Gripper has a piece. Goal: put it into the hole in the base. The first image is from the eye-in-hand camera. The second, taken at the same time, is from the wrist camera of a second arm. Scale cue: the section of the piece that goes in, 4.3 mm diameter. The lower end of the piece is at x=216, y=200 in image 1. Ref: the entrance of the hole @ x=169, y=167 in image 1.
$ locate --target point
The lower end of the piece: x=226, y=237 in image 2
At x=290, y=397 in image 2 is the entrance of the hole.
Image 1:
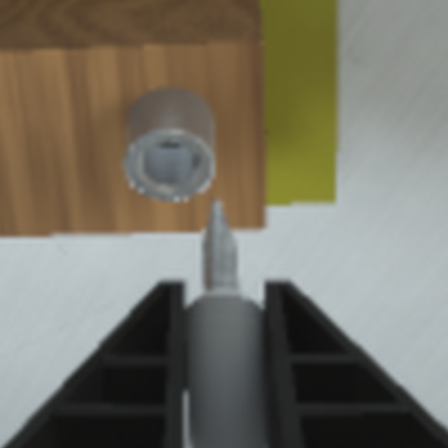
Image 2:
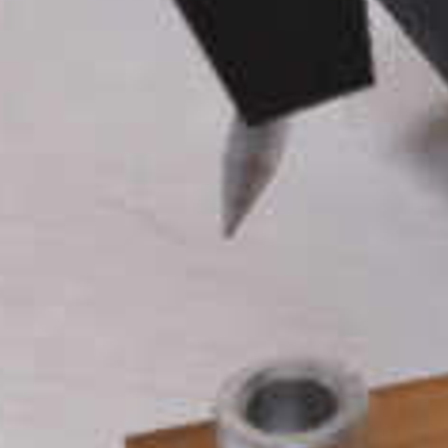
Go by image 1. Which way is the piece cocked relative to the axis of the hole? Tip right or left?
left
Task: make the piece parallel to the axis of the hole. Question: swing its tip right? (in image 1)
yes
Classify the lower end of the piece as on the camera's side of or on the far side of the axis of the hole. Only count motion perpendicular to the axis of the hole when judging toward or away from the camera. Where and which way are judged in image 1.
camera's side
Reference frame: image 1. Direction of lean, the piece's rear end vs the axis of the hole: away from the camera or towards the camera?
away
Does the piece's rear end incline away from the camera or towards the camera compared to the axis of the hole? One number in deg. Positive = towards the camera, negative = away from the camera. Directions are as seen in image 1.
-22
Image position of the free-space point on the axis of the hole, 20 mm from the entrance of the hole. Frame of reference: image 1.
x=165, y=269
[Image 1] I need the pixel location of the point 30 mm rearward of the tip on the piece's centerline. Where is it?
x=229, y=431
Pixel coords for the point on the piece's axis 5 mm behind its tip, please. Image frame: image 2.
x=244, y=179
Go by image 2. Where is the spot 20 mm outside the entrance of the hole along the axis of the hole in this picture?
x=268, y=165
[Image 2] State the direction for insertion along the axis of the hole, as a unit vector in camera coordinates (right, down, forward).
[0.07, 0.93, 0.37]
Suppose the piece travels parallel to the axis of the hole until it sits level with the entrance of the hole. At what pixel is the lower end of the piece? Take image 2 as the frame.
x=238, y=358
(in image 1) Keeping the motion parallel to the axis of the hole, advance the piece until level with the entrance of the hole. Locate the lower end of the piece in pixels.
x=215, y=147
